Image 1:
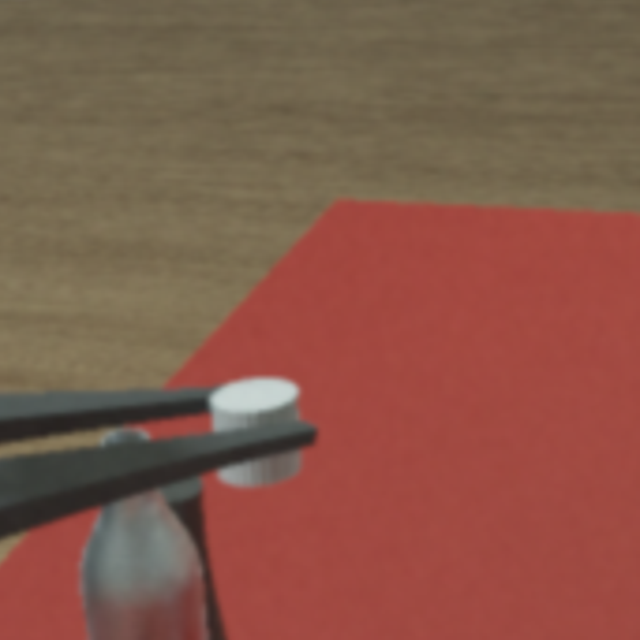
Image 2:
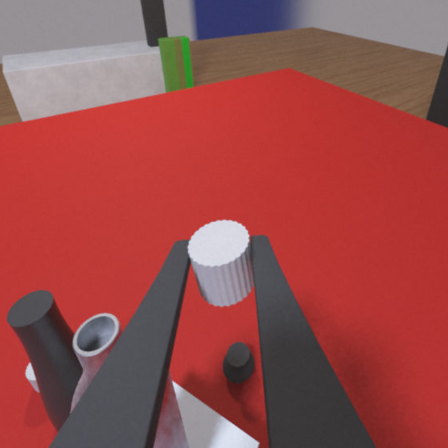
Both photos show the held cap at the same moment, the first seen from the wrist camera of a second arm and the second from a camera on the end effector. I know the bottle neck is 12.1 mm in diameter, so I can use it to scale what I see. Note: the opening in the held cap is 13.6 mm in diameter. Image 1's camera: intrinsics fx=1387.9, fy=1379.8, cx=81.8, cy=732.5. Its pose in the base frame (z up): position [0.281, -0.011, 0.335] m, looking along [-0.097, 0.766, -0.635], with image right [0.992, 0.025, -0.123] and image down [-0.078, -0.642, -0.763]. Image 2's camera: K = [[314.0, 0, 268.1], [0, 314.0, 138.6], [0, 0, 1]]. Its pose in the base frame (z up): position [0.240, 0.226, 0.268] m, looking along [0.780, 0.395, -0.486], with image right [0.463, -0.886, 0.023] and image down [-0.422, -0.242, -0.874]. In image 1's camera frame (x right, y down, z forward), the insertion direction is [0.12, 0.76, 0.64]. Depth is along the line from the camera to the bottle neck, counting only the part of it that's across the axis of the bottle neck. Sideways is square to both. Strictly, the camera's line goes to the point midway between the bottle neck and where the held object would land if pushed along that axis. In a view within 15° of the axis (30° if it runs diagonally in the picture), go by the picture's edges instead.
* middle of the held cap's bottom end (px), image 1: (260, 469)
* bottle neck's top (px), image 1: (124, 440)
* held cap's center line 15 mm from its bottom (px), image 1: (255, 406)
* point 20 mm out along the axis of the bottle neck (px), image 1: (116, 363)
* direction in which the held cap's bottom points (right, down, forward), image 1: [0.14, 0.83, 0.55]
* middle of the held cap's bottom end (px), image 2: (227, 280)
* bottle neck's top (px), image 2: (96, 333)
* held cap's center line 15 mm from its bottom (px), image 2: (220, 247)
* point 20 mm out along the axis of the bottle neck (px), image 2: (77, 288)
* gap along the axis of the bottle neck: 2.2 mm
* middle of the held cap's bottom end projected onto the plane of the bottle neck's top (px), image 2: (227, 284)
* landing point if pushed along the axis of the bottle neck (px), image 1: (260, 477)
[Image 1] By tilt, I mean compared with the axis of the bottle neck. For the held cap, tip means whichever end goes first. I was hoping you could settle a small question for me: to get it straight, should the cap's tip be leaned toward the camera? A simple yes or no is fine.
No
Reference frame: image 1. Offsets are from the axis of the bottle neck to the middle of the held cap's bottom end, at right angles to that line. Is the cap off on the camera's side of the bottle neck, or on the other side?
the camera's side
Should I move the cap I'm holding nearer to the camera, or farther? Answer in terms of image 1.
I should move it farther.
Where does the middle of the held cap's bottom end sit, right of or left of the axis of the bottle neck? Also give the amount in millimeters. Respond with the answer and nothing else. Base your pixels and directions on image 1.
right, 30.7 mm
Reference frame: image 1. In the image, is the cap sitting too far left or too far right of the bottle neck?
Right
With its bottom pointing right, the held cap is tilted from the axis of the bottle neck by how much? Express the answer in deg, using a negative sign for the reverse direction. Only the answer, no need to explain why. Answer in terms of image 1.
1.4
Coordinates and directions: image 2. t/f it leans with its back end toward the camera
false
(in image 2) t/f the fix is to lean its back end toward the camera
true
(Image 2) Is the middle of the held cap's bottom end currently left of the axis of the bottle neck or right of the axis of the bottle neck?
right
